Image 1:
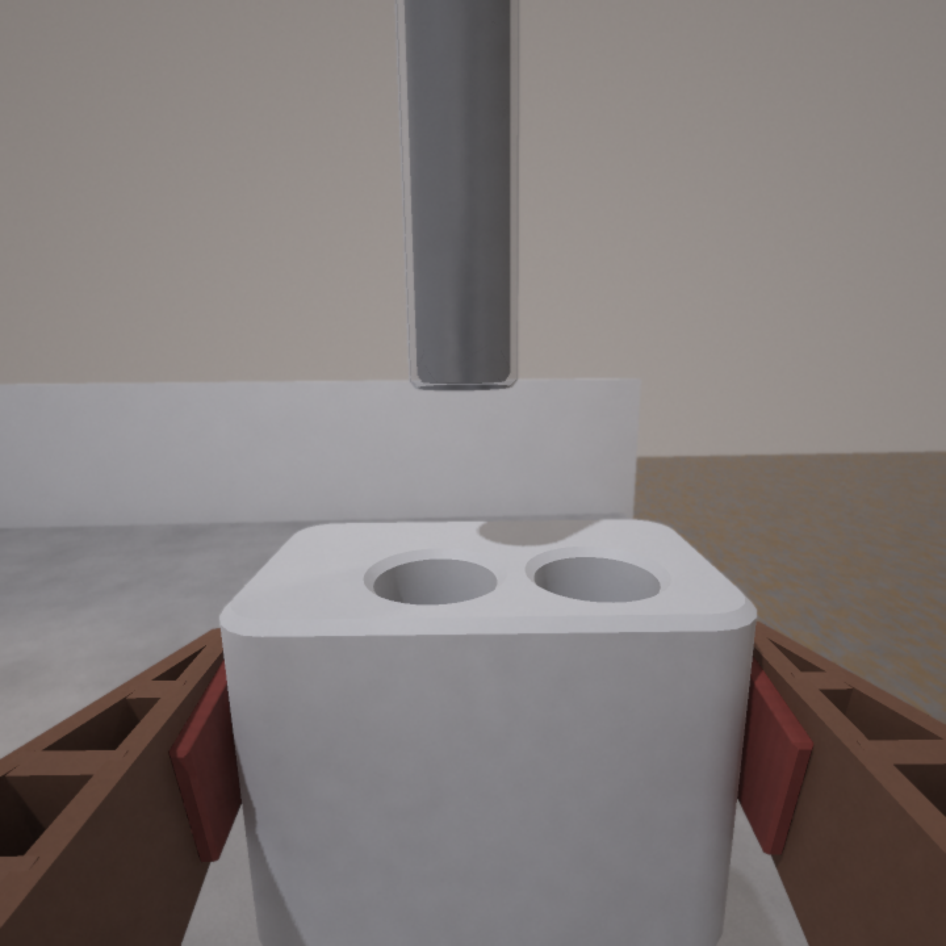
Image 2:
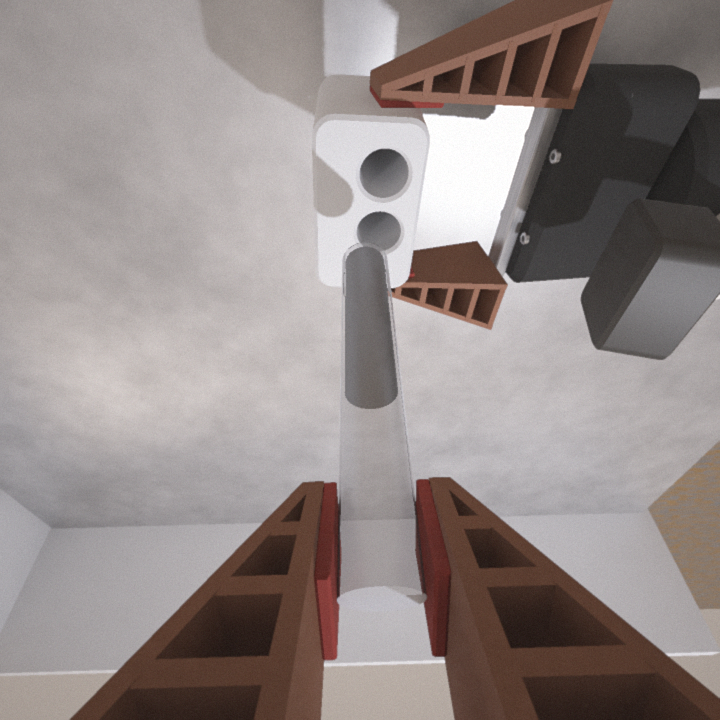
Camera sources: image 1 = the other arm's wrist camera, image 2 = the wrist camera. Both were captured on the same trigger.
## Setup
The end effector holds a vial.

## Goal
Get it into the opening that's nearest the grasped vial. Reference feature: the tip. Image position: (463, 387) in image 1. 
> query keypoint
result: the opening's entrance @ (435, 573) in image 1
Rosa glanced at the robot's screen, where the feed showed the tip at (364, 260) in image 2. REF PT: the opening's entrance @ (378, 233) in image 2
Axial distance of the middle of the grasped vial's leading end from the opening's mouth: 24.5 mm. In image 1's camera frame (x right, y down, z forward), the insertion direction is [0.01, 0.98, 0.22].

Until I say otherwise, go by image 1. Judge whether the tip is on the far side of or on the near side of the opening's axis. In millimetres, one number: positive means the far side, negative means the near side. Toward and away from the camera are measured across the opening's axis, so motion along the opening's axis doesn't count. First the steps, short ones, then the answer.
Image 1: tip at (463, 387), opening at (435, 573)
Image 2: tip at (364, 260), opening at (378, 233)
Let g be the gap along the axis, d the offset away from image 1's camera, and s the offset to the right in image 1
s ≈ 4.4 mm
In image 1 it looks 24.9 mm out along the axis: 0.92 g + 0.39 d - 0.01 s = 24.9
In image 2 it looks -5.5 mm across the axis (right is positive): -0.99 d + 0.13 s = -5.5
Solving: g = 24.5 mm, d = 6.1 mm
=> +6.1
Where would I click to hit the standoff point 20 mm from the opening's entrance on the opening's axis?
(431, 426)
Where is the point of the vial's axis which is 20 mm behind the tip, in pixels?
(461, 230)
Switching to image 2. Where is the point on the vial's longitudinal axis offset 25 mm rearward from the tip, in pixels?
(367, 309)
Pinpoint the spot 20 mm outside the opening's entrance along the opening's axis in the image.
(382, 264)
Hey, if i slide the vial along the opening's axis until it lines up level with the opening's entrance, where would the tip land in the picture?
(362, 223)
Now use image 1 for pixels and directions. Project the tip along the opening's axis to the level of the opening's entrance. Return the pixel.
(466, 555)
